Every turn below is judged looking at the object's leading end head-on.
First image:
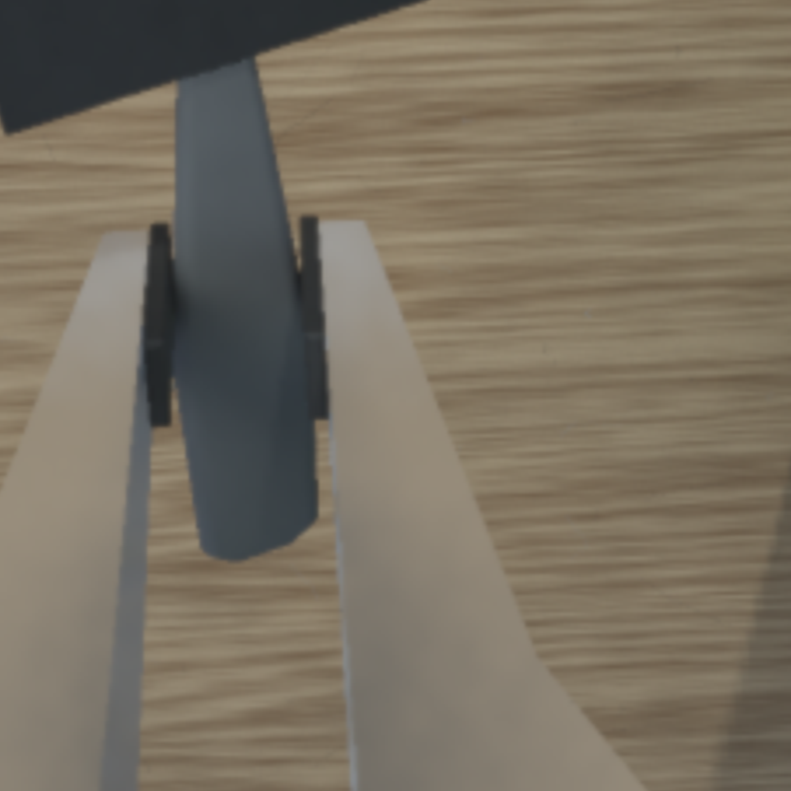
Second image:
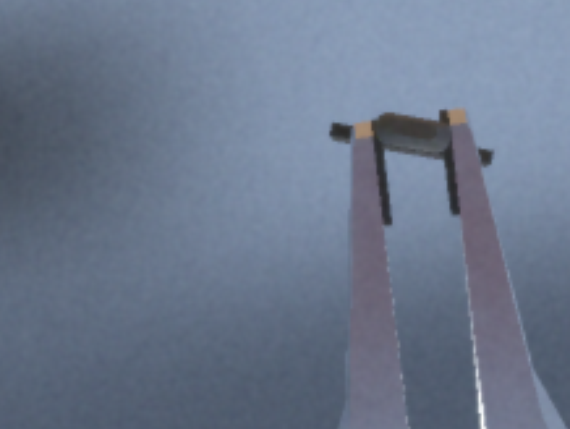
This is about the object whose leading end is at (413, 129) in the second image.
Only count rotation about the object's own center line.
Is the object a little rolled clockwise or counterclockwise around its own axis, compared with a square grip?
clockwise
